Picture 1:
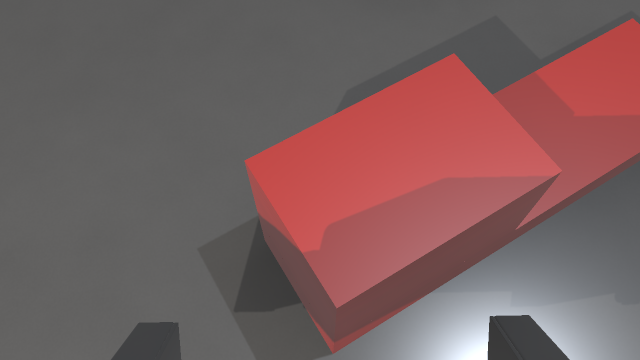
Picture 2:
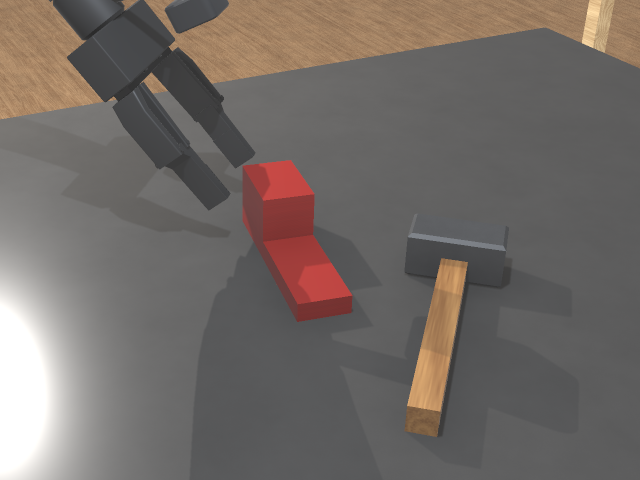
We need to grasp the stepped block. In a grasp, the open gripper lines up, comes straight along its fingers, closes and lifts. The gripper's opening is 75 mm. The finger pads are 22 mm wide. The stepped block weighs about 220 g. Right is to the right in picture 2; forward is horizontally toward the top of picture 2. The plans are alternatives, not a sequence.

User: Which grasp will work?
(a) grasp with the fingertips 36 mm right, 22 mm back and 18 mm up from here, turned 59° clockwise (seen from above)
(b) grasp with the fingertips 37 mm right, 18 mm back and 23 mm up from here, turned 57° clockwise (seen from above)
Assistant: (a)

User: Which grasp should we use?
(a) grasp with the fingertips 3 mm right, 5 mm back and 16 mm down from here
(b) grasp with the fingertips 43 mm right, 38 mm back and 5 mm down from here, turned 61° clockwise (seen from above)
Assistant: (b)

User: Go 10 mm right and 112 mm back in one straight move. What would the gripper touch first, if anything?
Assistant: The stepped block

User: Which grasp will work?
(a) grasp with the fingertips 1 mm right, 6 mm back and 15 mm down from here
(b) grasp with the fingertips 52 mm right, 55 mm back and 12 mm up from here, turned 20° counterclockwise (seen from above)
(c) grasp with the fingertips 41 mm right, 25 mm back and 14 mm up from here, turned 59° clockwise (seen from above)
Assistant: (c)

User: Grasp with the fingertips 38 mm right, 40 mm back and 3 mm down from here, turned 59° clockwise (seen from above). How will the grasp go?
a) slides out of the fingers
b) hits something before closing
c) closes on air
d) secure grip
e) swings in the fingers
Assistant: d

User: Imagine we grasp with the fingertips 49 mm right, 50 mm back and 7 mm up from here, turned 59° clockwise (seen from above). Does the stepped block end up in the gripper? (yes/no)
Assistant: yes

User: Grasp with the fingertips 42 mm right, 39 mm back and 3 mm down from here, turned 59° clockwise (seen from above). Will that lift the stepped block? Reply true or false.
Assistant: true
